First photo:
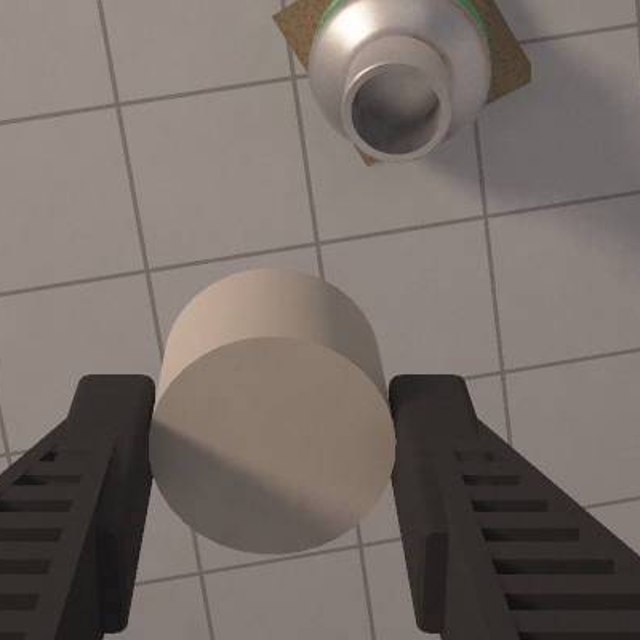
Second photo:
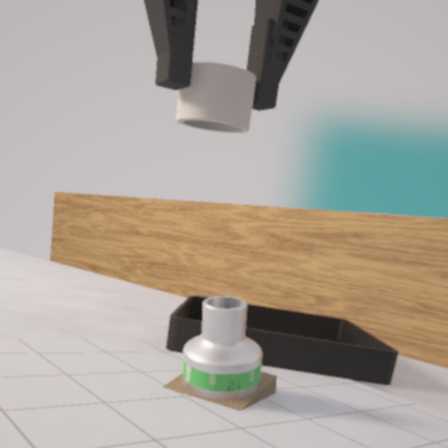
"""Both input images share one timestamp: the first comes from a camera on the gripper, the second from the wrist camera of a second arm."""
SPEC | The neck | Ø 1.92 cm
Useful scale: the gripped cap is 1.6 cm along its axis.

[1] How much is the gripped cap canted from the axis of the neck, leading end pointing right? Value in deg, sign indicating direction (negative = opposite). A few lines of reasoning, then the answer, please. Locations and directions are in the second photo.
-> Leading end at (212, 126)
10 mm back along its center line: (216, 94)
If it were straight, that would be at (213, 93)
The difference has a component of 2.4 px right
At about 2.93 px/mm, that's 2.4 / 2.93 = 0.8 mm
Its back end leans asin(0.8 / 10) = 5° that way, so its leading end points left
Final answer: -5

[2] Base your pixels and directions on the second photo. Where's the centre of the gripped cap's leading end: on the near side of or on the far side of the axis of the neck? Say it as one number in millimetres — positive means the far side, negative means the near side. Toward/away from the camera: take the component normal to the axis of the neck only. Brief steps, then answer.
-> The second photo: leading end at (212, 126), neck at (225, 302)
The first photo: leading end at (272, 366), neck at (395, 113)
Let g be the gap along the axis, d the offset away from the second photo's camera, and s the offset to the right in the second photo
s ≈ -7.6 mm
In the second photo it looks 60.4 mm out along the axis: 0.95 g + 0.31 d + 0.01 s = 60.4
In the first photo it looks 31.0 mm out along the axis: 0.35 g - 0.83 d + 0.44 s = 31.0
Solving: g = 67.8 mm, d = -12.8 mm
Final answer: -12.8

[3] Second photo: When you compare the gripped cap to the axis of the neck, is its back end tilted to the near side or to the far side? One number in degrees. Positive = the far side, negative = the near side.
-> 7

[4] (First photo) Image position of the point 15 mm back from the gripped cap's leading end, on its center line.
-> (272, 441)

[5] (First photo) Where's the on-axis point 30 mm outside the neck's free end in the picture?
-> (391, 184)

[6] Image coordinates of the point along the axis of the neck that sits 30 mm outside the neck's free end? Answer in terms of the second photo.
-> (228, 231)

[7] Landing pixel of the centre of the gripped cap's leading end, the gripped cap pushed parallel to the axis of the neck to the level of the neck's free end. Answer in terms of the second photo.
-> (206, 311)

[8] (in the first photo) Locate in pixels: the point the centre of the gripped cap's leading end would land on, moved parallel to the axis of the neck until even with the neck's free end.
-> (322, 147)
